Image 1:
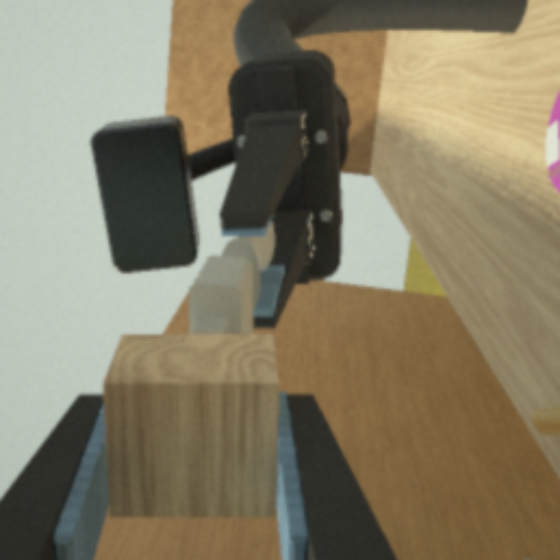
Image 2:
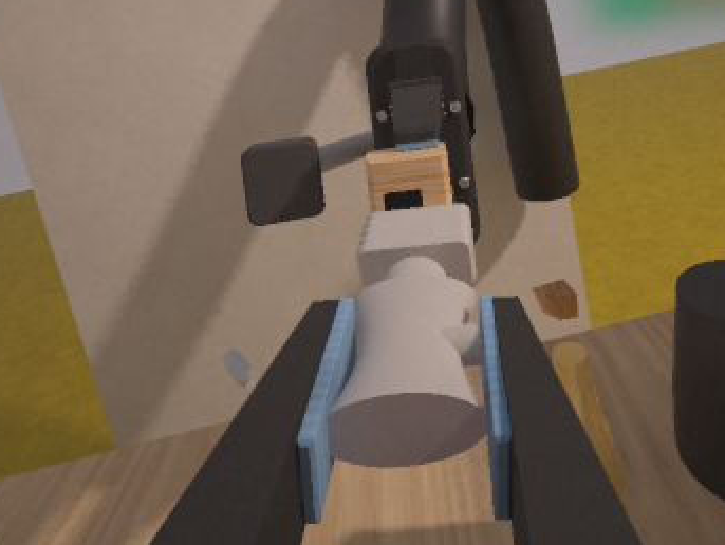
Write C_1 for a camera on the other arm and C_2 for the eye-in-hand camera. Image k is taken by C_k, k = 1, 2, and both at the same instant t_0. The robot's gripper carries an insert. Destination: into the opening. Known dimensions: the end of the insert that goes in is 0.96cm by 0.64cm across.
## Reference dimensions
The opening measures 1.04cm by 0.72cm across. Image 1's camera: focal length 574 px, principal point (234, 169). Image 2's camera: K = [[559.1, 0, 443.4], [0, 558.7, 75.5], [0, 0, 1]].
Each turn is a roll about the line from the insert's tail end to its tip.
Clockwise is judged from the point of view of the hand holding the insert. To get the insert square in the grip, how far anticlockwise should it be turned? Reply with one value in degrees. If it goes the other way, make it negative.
-5
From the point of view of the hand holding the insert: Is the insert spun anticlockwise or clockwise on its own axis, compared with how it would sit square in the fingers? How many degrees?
Anticlockwise, 5°
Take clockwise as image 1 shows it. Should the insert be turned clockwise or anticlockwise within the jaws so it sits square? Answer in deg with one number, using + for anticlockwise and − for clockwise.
5
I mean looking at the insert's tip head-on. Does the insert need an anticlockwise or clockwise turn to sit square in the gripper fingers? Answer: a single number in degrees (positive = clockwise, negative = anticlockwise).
-5
